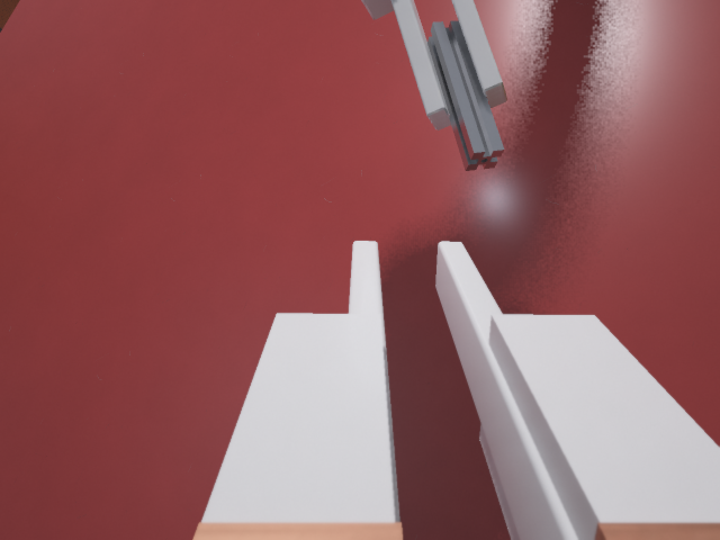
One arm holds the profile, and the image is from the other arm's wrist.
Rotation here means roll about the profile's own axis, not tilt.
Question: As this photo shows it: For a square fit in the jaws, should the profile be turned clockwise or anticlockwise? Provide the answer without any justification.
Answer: Anticlockwise
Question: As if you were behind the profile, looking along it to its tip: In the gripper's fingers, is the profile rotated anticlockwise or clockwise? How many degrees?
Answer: Anticlockwise, 29.4°
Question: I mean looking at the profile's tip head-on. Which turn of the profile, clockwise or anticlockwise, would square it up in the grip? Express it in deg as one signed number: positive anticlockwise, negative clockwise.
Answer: 29.4
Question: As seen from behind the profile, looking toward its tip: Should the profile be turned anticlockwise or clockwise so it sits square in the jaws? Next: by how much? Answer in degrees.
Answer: Clockwise, 29.4°
